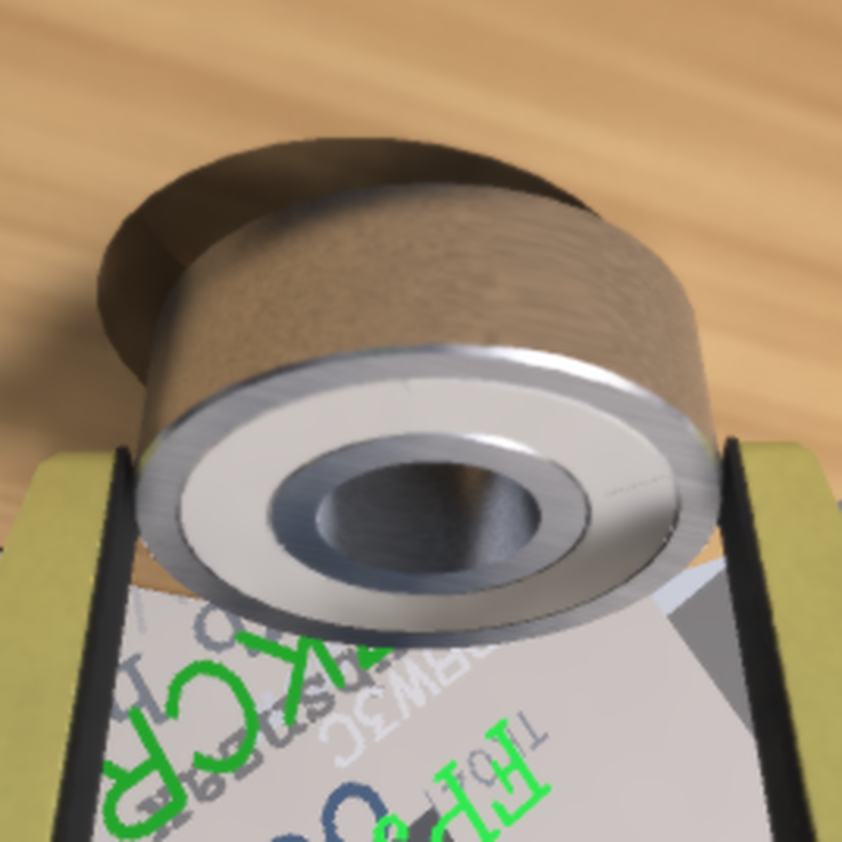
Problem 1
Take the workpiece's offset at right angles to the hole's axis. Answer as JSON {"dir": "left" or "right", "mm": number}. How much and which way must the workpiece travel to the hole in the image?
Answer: {"dir": "left", "mm": 3.4}

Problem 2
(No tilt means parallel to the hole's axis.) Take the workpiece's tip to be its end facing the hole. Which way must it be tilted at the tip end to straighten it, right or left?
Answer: right

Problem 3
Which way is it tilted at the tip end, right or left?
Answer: left

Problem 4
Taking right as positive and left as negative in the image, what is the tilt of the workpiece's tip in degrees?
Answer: -2°

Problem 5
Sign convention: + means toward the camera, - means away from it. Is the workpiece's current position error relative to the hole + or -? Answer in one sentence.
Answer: The error is -.
